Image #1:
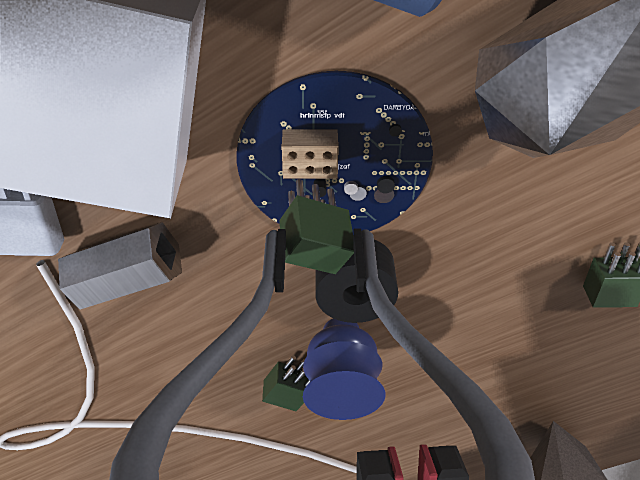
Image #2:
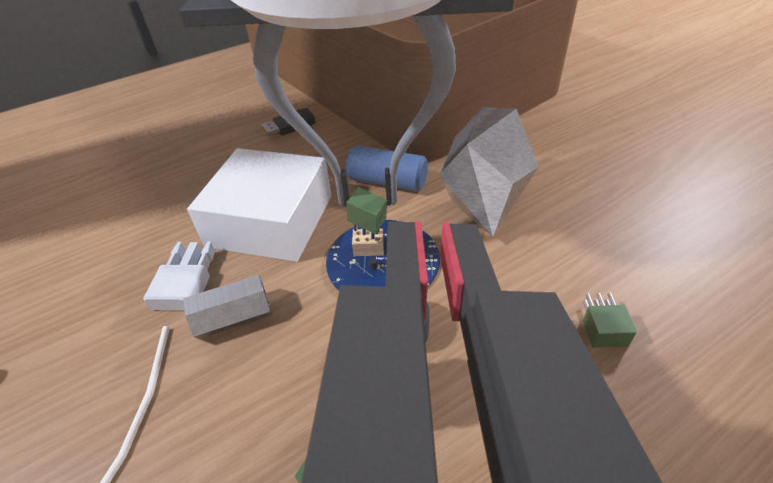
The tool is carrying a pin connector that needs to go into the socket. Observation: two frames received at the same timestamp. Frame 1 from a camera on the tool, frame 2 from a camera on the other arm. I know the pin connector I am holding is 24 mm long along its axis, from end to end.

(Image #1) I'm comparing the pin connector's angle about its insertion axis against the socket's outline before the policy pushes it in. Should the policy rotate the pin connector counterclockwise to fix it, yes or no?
Yes.
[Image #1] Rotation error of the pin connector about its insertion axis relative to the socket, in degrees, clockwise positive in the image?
+27
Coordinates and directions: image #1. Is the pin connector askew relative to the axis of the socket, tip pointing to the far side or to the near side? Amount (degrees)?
near side, 10 degrees
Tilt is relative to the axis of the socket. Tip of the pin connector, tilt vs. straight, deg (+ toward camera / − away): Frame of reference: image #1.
10°
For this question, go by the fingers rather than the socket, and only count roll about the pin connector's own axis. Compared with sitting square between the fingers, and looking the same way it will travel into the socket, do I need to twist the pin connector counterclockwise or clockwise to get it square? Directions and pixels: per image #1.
counterclockwise
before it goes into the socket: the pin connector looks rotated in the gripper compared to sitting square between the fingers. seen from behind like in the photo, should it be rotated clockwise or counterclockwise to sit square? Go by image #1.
counterclockwise
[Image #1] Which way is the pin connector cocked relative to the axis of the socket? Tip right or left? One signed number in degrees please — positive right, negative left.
-6
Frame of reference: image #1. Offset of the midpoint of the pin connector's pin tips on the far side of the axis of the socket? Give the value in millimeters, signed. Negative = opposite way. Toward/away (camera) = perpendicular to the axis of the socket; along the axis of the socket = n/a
4.4
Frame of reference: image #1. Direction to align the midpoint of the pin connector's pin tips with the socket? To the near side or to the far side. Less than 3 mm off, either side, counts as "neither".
near side
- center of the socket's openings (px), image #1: (310, 163)
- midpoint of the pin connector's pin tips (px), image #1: (310, 191)
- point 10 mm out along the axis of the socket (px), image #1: (310, 183)
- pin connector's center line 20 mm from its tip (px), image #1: (318, 246)
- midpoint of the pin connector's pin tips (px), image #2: (366, 230)
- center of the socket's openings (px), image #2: (367, 235)
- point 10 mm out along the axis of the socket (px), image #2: (366, 221)
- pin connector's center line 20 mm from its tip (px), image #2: (367, 205)
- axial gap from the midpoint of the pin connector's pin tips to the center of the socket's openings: 8.2 mm
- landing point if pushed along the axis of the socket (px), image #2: (367, 241)
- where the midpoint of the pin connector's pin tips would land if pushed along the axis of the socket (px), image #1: (311, 175)
